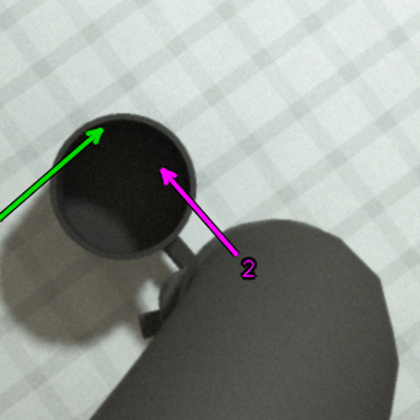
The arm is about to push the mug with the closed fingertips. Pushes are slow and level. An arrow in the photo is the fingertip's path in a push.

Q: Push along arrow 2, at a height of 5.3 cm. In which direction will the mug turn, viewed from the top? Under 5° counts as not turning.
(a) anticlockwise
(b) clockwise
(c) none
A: a
